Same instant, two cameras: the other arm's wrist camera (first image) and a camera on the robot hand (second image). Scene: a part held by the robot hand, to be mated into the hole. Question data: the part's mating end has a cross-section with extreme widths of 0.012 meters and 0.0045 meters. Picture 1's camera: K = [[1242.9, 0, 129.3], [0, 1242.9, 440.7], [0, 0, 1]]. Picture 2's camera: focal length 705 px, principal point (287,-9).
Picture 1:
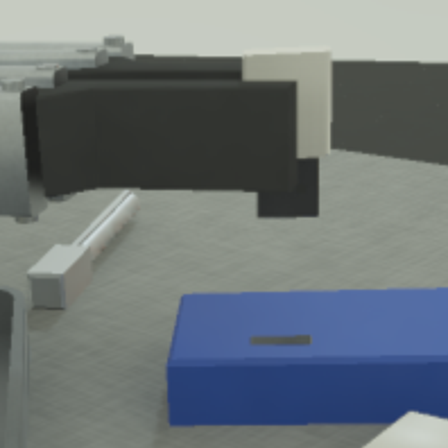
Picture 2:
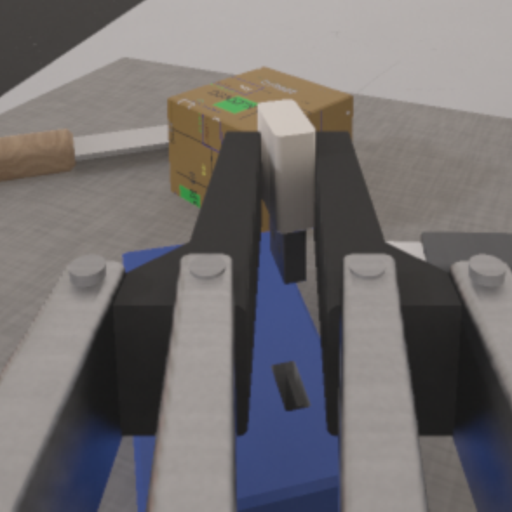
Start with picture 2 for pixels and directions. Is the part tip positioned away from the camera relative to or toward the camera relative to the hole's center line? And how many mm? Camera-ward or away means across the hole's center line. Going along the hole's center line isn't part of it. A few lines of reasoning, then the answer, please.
Picture 2: tip at (287,265), hole at (290,385)
Picture 1: tip at (287,215), hole at (280,340)
Let g be the gap along the axis, d the offset away from picture 2's camera, and s the offset to the right in picture 2
s ≈ -0.5 mm
In picture 2 it looks 20.6 mm out along the axis: 0.74 g + 0.67 d = 20.6
In picture 1 it looks 1.7 mm across the axis (right is positive): 0.97 d - 0.26 s = 1.7
Solving: g = 26.4 mm, d = 1.6 mm
Answer: Away, 1.6 mm
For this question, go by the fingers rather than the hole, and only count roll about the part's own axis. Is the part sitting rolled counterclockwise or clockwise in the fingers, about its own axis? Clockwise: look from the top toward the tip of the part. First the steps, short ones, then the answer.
Across its tip, its midline runs from (276,267) to (298,263)
Square in the fingers, that would run from (276,265) to (299,265)
So it's rolled about 15° counterclockwise
Answer: Counterclockwise
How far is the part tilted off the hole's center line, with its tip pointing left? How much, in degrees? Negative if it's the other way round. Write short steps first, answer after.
Tip at (287,265)
30 mm back along its center line: (285,123)
If it were straight, that would be at (287,123)
The difference has a component of 2.8 px left
At about 5.34 px/mm, that's 2.8 / 5.34 = 0.5 mm
Its top leans asin(0.5 / 30) = 1° that way, so its tip points right
Answer: -1
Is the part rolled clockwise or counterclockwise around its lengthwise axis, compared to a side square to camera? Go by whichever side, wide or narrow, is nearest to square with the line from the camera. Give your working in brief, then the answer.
Across its tip, its midline runs from (276,267) to (298,263)
Square to the camera, that would run from (276,265) to (299,265)
So it's rolled about 14° counterclockwise
Answer: Counterclockwise
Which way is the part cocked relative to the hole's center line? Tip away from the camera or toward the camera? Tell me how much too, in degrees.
0 degrees
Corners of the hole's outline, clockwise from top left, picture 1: (249,336), (311,335), (312,344), (249,345)
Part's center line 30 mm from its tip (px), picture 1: (286,58)
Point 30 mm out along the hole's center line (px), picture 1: (279,197)
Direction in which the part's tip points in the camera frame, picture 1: [0.06, 0.91, 0.42]
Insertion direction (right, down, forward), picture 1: [0.06, 0.90, 0.44]
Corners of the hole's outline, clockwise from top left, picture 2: (270,365), (294,360), (311,406), (285,412)
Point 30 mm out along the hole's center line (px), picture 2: (290,253)
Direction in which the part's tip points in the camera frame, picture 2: [0.02, 0.97, 0.23]
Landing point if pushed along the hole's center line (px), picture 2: (287,379)
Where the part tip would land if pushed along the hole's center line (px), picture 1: (288,340)
